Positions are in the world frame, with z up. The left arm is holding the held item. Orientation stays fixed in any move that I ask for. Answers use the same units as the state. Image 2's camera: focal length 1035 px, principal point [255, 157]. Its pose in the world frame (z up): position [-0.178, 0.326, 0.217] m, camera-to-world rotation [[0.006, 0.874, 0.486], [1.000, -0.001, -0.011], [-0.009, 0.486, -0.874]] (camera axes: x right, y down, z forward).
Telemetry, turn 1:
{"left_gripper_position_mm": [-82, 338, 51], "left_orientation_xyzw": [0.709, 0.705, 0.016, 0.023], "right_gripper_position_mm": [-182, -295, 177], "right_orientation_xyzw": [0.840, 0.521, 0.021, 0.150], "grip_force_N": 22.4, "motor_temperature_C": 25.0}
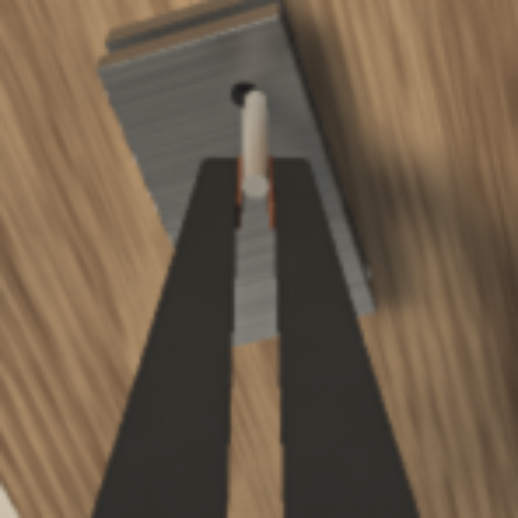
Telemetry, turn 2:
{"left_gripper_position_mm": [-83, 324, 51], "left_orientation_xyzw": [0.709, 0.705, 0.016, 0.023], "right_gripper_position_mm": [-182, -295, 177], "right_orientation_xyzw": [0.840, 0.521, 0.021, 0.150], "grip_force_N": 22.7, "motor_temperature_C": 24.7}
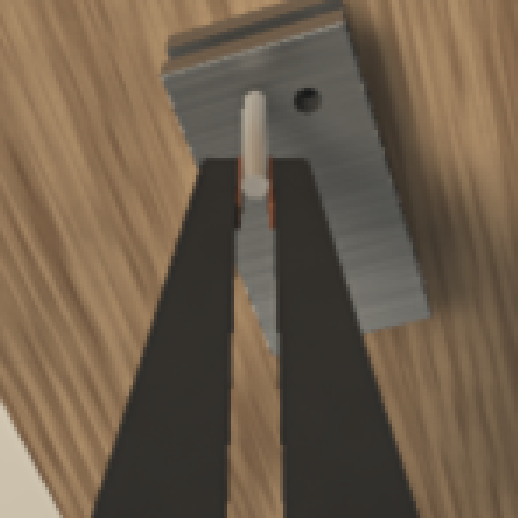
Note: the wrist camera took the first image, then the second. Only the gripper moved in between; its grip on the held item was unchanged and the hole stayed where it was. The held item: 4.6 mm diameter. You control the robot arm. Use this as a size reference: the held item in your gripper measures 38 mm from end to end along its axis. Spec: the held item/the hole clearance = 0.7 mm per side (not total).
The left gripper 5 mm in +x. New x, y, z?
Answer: [-78, 324, 51]
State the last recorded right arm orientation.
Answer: [0.840, 0.521, 0.021, 0.150]
